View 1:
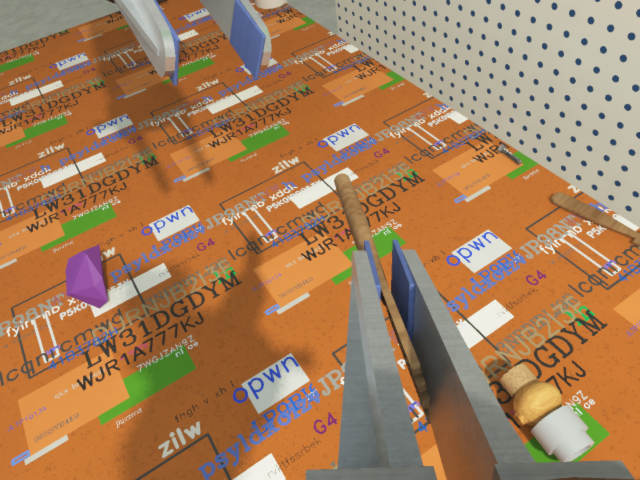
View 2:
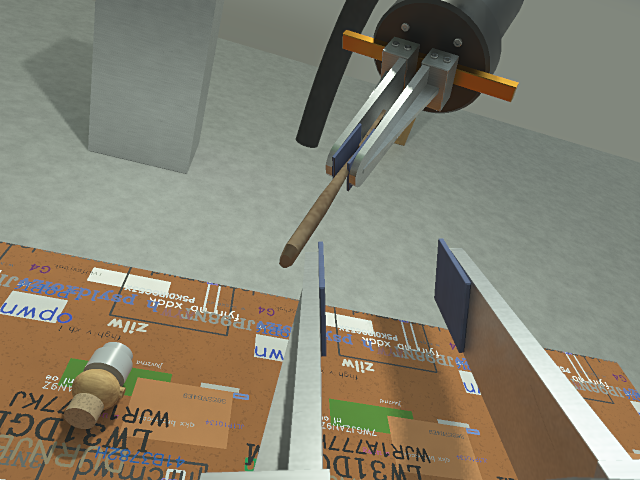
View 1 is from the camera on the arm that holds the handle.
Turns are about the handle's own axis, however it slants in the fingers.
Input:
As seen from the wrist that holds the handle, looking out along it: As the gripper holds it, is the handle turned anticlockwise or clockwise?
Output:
Anticlockwise
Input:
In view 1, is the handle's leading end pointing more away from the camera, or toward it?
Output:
Away
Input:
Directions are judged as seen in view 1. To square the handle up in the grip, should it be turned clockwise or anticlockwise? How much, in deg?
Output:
16° clockwise
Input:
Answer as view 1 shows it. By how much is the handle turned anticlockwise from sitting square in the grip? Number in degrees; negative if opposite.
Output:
+16
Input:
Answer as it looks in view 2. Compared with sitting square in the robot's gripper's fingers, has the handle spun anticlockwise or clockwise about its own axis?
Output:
Clockwise
